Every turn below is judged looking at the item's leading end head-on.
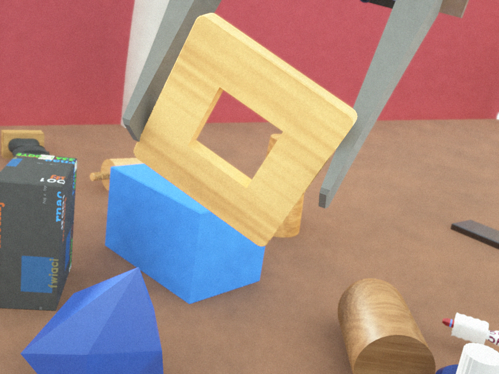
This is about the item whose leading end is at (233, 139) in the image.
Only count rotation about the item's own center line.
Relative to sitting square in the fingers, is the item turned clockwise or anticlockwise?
Clockwise
